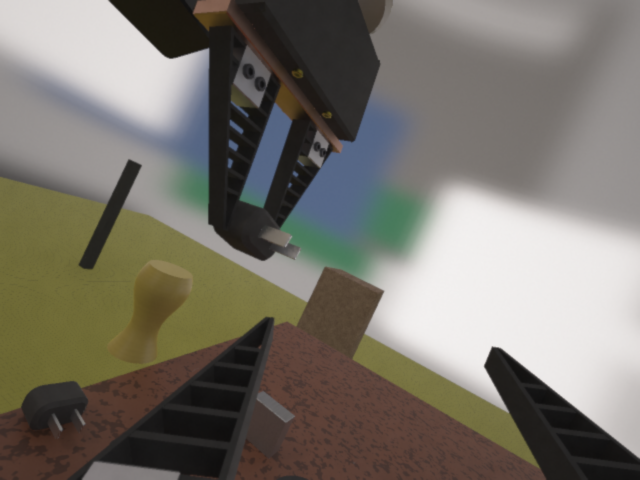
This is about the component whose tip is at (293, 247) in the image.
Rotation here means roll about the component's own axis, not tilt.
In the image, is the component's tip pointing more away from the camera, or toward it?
Toward
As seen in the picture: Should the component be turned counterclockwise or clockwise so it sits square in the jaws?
Counterclockwise
